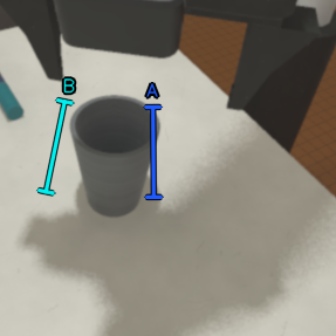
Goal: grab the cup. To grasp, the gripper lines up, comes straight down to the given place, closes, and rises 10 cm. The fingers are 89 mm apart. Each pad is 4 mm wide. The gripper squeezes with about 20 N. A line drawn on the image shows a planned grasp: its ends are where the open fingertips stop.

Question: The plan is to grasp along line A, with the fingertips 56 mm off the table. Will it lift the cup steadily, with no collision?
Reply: No
